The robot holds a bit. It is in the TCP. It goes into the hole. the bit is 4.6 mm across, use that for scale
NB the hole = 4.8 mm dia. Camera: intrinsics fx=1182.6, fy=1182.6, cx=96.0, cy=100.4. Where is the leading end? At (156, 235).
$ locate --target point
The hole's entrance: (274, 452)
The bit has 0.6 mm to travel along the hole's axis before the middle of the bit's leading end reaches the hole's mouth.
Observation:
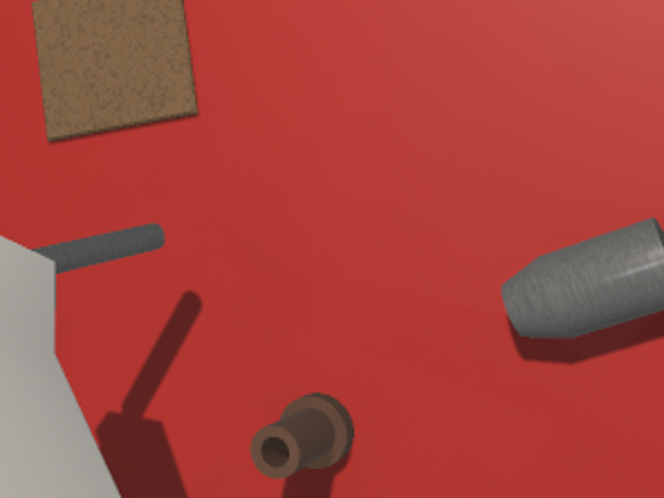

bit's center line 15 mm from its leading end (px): (96, 249)
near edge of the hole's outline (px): (288, 449)
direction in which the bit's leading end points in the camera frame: [0.69, -0.07, 0.72]
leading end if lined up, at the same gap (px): (273, 453)
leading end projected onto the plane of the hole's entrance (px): (158, 235)
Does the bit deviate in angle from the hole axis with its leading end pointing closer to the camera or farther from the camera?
closer
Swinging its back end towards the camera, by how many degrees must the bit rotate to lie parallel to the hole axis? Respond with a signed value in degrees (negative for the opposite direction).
15.4
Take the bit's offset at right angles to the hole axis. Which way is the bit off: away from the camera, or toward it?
away
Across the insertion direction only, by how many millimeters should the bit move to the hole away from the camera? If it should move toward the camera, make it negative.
-9.9 mm
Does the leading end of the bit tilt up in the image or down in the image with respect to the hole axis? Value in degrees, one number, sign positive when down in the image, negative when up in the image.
-2.5
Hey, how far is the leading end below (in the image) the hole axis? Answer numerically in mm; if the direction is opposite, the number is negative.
-39.1
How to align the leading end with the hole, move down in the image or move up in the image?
down
